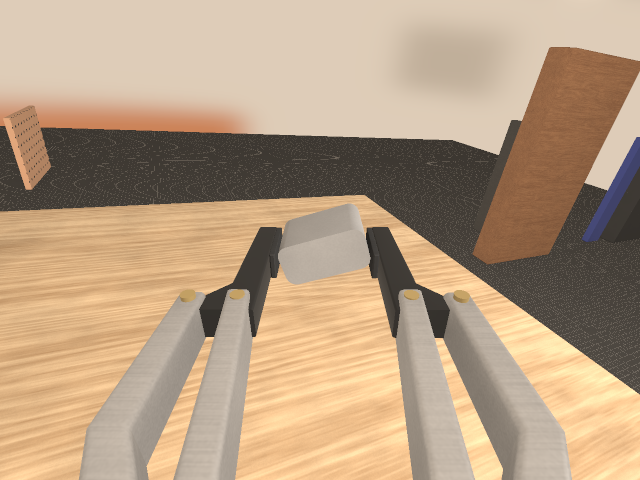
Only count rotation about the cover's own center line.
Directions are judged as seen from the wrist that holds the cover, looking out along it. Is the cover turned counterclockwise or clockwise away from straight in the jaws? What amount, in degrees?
Counterclockwise, 17°
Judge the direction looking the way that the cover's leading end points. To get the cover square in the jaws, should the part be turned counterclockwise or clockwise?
Clockwise
